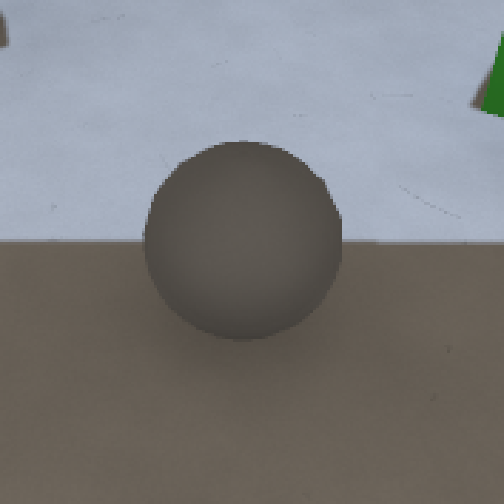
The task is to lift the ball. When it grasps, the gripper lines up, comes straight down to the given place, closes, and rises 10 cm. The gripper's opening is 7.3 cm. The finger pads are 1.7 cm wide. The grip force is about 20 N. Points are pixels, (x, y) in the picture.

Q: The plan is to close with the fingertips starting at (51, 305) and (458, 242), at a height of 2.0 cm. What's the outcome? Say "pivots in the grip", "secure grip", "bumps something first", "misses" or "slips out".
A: secure grip
